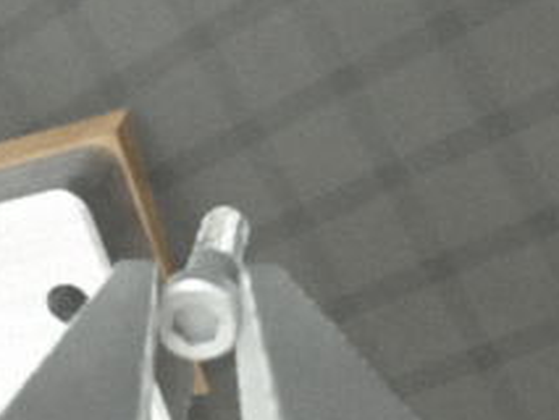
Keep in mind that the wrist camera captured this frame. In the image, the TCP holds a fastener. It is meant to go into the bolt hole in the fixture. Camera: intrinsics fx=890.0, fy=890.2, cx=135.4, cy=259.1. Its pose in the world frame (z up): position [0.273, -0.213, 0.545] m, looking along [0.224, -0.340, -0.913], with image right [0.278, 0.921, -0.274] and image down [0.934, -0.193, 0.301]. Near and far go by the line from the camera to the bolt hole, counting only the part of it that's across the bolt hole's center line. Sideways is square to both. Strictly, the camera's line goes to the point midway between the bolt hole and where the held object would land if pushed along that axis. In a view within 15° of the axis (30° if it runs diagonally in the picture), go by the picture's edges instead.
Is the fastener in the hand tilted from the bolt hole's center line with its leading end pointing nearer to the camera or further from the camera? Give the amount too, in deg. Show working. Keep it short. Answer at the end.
If it were straight, the fastener would be seen about 27° from end-on
It's seen about 24° from end-on
Its rear end leans 27 - 24 = 3° nearer to the camera, so its leading end points further from the camera
Answer: further, 3 degrees
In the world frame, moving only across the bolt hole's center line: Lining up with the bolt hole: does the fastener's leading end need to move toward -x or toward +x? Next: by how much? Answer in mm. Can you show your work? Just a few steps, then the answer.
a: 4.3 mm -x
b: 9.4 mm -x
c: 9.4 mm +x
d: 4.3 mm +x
Move to the right ≈ -20.1 mm, along [0.64, 0.76, -0.11]
Move further from the camera ≈ 29.7 mm, along [0.75, -0.65, -0.14]
x: -20.1 × 0.64 + 29.7 × 0.75 = 9.4 mm
Answer: c
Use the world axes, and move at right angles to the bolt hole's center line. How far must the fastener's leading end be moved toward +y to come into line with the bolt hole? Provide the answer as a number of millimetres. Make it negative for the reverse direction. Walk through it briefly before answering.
Move to the right ≈ -20.1 mm, along [0.64, 0.76, -0.11]
Move further from the camera ≈ 29.7 mm, along [0.75, -0.65, -0.14]
y: -20.1 × 0.76 + 29.7 × -0.65 = -34.6 mm
Answer: -34.6
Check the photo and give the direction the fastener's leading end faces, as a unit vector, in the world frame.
[-0.13, -0.03, -0.99]
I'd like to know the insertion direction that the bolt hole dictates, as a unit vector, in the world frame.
[-0.18, 0.00, -0.98]
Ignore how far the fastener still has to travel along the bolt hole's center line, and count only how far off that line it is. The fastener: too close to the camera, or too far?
Too close
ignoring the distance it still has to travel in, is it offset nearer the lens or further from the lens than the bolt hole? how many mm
nearer the lens, 29.7 mm
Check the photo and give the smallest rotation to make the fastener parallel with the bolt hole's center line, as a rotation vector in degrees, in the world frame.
[2, 3, 0]
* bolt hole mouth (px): [68, 304]
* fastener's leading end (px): [225, 228]
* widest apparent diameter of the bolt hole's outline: 49 px
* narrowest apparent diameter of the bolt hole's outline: 40 px
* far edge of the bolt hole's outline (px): [61, 322]
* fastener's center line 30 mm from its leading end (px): [200, 309]
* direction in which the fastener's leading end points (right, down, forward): [0.21, -0.41, 0.89]
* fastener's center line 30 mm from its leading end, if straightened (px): [197, 319]
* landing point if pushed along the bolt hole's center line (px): [227, 222]
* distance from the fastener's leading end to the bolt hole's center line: 35.8 mm
